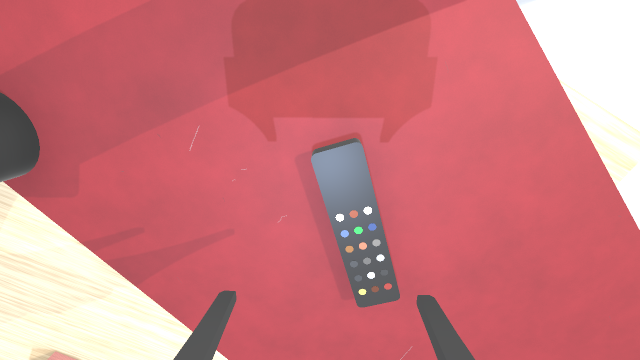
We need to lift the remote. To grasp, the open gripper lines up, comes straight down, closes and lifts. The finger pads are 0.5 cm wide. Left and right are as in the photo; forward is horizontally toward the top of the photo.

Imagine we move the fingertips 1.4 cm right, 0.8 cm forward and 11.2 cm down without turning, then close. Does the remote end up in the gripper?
No.
